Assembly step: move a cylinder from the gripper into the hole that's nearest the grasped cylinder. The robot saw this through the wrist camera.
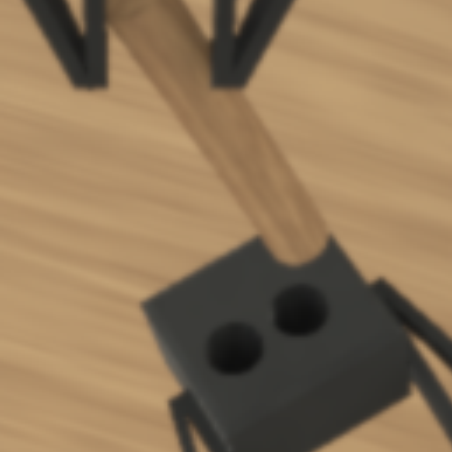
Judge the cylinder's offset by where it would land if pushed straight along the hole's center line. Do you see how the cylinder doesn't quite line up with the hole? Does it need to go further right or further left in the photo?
It needs to go further left.
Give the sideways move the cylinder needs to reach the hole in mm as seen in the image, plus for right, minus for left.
-2 mm
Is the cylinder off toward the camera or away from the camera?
away from the camera
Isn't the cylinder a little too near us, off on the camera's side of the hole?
No
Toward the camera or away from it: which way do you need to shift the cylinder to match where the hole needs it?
Toward
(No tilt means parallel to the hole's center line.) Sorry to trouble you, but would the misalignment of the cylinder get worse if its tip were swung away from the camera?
No
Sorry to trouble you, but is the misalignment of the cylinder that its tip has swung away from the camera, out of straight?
No
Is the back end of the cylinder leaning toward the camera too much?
No
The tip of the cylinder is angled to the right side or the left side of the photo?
It is angled to the right side.
